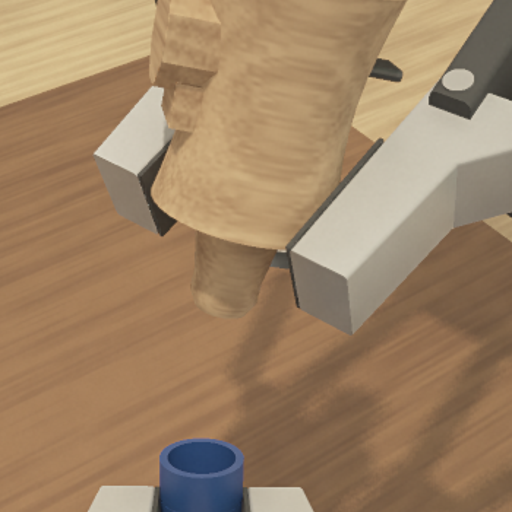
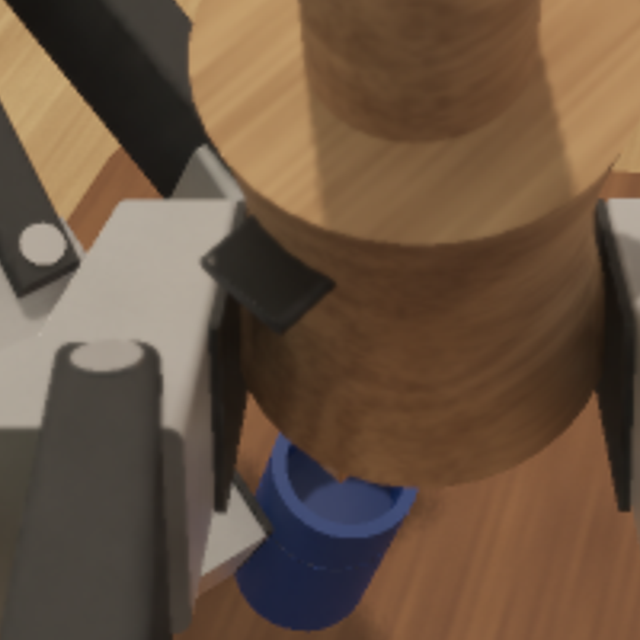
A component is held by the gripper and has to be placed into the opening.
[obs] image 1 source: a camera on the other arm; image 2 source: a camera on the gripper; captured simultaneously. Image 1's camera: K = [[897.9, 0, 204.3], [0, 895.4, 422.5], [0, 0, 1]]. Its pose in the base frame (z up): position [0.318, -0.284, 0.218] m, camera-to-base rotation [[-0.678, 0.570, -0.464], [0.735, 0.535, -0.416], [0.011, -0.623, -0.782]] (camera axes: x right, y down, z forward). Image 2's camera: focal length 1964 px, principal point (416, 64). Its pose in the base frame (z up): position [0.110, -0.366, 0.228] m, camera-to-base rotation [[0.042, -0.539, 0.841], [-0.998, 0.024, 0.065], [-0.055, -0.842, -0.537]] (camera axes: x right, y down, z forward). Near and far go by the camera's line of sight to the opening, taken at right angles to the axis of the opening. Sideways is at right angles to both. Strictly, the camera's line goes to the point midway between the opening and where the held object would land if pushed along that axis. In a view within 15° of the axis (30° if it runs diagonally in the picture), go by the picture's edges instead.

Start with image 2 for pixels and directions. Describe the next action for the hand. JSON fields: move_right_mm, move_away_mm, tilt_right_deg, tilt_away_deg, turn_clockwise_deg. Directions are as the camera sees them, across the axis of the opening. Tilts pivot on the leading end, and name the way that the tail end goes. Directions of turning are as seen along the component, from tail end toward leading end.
{"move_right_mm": -4.0, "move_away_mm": 5.6, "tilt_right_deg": 12, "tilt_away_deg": 6, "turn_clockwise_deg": 0}
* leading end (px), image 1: (220, 305)
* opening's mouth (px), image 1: (201, 457)
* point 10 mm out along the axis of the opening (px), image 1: (202, 405)
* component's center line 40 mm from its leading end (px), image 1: (280, 59)
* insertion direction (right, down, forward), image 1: [-0.01, 0.90, 0.44]
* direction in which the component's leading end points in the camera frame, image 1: [-0.21, 0.82, 0.54]
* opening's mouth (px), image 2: (346, 467)
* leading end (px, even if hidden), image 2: (422, 410)
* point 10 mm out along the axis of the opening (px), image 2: (367, 420)
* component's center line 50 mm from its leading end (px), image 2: (420, 62)
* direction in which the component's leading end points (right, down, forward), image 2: [0.00, 0.59, 0.80]
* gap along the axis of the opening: 2.56 cm
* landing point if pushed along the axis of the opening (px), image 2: (360, 533)
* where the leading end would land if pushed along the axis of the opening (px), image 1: (218, 441)
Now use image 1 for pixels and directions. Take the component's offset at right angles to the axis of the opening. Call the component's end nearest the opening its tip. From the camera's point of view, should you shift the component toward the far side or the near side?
The near side
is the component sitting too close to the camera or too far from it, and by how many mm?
too far from the camera, 6.3 mm
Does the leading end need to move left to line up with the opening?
yes
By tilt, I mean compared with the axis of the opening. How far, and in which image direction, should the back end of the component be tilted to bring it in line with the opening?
11° to the left
